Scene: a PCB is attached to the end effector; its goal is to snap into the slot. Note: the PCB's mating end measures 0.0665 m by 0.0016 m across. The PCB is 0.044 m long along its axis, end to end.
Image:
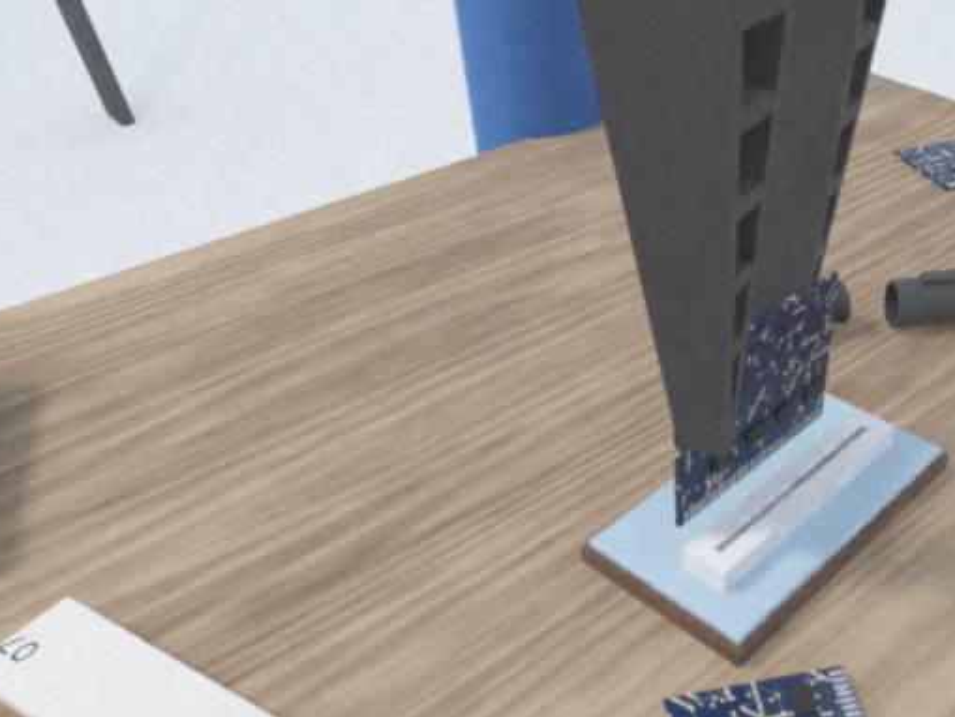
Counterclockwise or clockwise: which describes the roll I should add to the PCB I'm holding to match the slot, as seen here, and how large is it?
Clockwise, 3°.

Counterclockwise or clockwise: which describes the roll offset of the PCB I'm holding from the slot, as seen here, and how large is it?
Counterclockwise, 3°.

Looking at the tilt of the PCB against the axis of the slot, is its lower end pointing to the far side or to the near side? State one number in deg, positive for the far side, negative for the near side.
-4

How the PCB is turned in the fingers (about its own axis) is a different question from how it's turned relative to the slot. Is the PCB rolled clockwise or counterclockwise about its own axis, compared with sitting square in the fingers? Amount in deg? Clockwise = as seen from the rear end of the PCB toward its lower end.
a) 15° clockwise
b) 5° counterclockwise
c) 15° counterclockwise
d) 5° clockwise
a

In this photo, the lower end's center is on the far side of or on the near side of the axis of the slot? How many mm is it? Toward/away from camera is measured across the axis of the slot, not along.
3.3 mm to the far side

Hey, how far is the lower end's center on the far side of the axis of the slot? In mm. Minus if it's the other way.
+3.3

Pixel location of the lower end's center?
[754, 466]

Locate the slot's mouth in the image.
[796, 483]

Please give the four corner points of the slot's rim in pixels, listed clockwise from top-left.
[715, 546], [860, 425], [867, 428], [722, 550]

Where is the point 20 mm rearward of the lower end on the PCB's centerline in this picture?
[758, 403]

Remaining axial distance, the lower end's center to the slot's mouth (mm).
2.2 mm

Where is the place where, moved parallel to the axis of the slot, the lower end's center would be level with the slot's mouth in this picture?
[754, 472]

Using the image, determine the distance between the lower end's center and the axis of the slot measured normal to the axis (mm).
12.3
